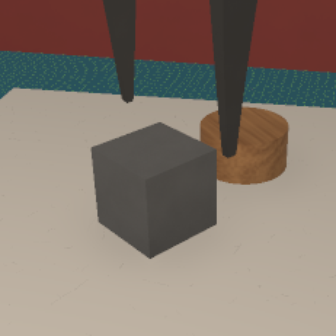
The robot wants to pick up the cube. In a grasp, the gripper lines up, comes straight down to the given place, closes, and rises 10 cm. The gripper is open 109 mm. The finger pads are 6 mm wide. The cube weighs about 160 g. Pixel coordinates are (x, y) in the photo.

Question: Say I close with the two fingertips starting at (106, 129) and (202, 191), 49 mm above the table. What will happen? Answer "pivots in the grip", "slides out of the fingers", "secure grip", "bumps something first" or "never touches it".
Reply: secure grip
